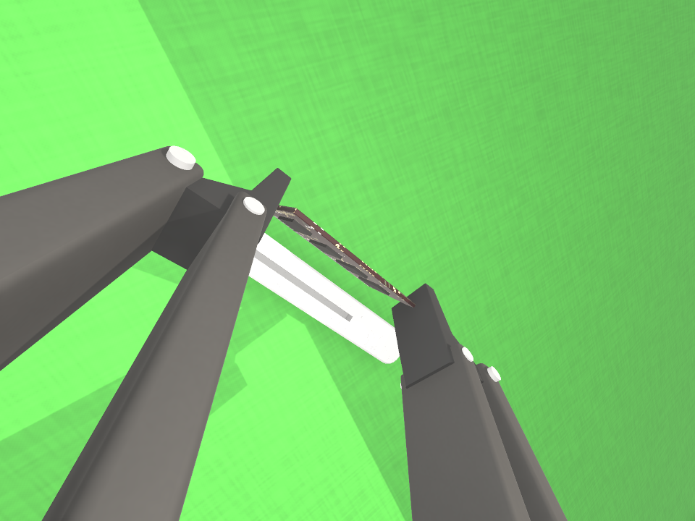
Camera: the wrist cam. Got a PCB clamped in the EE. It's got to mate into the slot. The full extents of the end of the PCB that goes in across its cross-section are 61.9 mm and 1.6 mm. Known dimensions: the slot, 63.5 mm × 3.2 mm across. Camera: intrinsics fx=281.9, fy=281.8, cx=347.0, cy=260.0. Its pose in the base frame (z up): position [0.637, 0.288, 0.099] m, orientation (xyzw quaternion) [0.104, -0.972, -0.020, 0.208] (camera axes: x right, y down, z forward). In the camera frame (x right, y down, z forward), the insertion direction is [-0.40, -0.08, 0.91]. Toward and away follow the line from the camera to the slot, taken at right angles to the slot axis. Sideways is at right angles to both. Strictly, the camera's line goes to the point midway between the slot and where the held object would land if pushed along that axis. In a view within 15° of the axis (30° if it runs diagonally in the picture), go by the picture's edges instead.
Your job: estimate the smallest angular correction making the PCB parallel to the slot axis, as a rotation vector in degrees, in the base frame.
[6, 11, 0]
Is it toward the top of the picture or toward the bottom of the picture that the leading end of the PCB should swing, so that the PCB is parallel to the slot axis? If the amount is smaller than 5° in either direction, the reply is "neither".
neither
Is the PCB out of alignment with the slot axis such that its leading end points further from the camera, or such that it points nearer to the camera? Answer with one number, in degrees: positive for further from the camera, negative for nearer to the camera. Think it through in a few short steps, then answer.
If it were straight, the PCB would be seen about 19° from end-on
It's seen about 30° from end-on
Its tail end leans 30 - 19 = 11° further from the camera, so its leading end points nearer to the camera
Answer: -11
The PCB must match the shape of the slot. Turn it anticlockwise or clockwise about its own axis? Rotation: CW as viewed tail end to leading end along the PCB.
Clockwise
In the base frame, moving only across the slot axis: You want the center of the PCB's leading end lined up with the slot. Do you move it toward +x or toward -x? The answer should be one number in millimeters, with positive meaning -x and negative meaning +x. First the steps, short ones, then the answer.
Move toward the bottom of the picture ≈ 17.9 mm, along [0.17, 0.98, 0.00]
Move further from the camera ≈ 3.6 mm, along [-0.98, 0.17, 0.00]
x: 17.9 × 0.17 + 3.6 × -0.98 = -0.5 mm
Answer: 0.5
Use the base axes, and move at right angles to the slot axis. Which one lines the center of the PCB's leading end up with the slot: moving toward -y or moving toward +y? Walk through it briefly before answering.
Move toward the bottom of the picture ≈ 17.9 mm, along [0.17, 0.98, 0.00]
Move further from the camera ≈ 3.6 mm, along [-0.98, 0.17, 0.00]
y: 17.9 × 0.98 + 3.6 × 0.17 = 18.2 mm
Answer: +y
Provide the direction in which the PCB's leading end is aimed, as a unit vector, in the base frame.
[0.18, -0.10, -0.98]
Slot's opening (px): (302, 286)
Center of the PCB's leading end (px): (323, 250)
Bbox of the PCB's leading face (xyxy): [262, 204, 368, 285]
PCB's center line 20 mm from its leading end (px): (349, 260)
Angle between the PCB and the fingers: 38°
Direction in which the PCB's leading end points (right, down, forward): [-0.53, -0.21, 0.82]
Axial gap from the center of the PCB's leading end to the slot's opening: 19.3 mm
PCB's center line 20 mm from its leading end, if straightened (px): (341, 253)
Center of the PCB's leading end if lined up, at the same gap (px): (314, 293)
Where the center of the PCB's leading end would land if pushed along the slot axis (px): (310, 248)
